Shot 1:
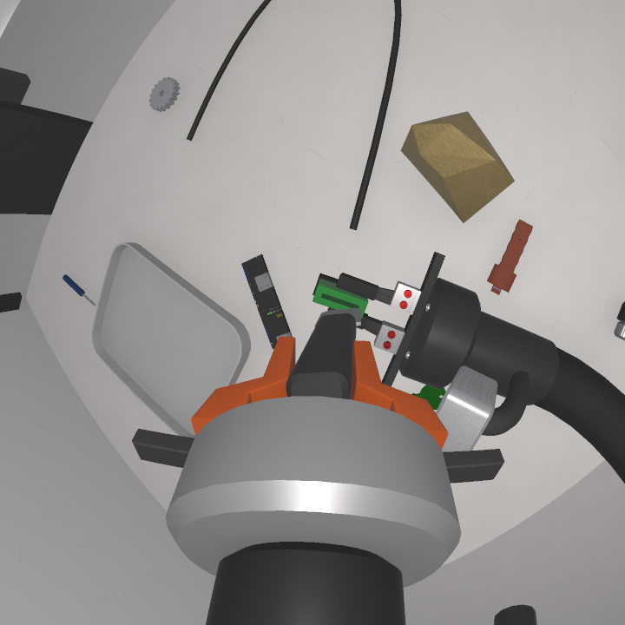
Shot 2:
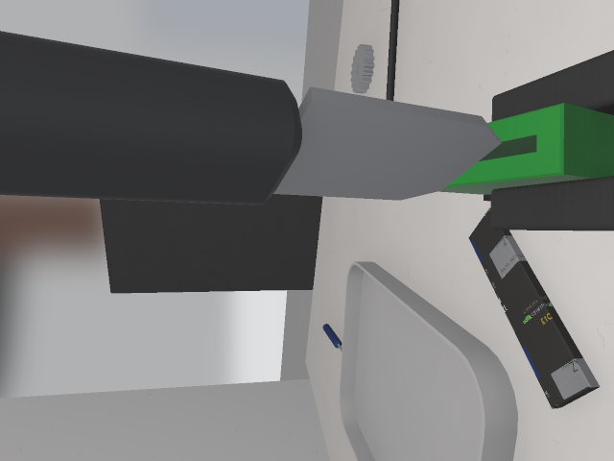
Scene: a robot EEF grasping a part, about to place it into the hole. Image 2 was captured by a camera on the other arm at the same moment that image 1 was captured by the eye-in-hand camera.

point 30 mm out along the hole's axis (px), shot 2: (356, 138)
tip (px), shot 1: (342, 309)
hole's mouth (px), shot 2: (476, 154)
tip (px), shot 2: (467, 166)
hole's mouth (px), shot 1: (340, 301)
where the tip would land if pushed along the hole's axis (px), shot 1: (342, 307)
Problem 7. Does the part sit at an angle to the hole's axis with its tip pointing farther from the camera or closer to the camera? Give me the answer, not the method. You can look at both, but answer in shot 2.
closer
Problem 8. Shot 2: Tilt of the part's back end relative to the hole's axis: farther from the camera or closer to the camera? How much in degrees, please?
4° farther
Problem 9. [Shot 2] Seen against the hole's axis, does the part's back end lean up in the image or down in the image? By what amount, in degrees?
0°
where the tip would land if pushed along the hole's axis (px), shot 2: (487, 169)
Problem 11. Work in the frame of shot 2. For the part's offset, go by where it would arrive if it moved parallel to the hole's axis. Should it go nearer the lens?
No
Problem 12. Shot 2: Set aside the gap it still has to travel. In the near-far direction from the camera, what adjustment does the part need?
Move it farther from the camera.
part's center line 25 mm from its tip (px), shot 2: (356, 155)
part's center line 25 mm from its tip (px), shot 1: (339, 319)
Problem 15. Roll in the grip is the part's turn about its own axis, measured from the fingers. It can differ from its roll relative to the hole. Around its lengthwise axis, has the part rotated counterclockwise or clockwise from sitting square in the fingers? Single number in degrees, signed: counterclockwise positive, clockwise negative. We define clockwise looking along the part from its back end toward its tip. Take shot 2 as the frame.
+10
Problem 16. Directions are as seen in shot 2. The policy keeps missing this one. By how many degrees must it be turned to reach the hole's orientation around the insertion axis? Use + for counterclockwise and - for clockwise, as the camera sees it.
-26°
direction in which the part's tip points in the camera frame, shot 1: [0.14, -0.21, 0.97]
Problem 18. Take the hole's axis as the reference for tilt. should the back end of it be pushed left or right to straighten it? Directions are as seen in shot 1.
right
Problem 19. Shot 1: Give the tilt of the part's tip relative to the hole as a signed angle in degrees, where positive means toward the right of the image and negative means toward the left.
+3°
